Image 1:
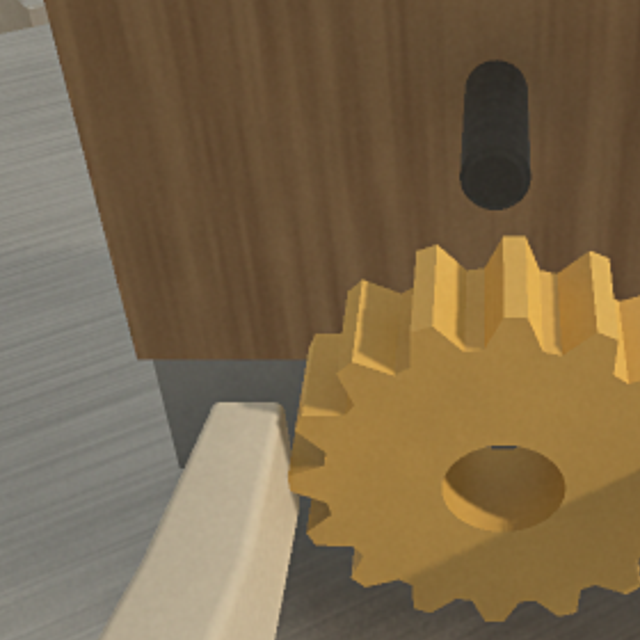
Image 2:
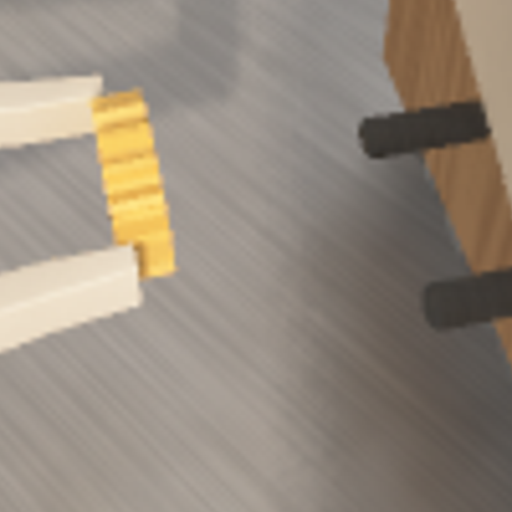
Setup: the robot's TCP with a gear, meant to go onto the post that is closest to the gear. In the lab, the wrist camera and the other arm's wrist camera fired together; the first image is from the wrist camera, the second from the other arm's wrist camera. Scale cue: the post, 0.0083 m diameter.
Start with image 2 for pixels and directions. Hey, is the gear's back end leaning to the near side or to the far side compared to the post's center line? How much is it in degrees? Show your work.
If it were straight, the gear would be seen about 84° from end-on
It's seen about 88° from end-on
Its back end leans 88 - 84 = 4° to the far side, so its leading end points to the near side
=> far side, 4°
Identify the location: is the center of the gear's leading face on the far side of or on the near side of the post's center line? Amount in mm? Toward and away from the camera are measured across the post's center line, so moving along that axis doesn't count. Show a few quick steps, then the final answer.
Image 2: leading end at [156, 178], post at [363, 139]
Image 1: leading end at [503, 407], post at [495, 181]
Let g be the gap along the axis, d the offset away from image 2's camera, and s the offset downward in image 2
s ≈ 0.6 mm
In image 2 it looks 41.6 mm out along the axis: 0.97 g + 0.25 d = 41.6
In image 1 it looks 19.2 mm out along the axis: 0.45 g + 0.73 d + 0.52 s = 19.2
Solving: g = 43.1 mm, d = -0.7 mm
=> near side, 0.7 mm
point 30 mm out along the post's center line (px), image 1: [493, 326]
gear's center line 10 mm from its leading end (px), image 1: [503, 488]
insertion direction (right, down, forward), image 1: [0.00, -0.68, 0.73]
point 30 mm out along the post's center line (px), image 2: [220, 164]
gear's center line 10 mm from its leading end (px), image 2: [107, 190]
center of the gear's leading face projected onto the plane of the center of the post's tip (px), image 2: [365, 142]
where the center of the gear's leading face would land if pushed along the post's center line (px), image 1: [503, 180]
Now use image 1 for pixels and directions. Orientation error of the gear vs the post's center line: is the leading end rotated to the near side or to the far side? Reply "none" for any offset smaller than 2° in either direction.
near side
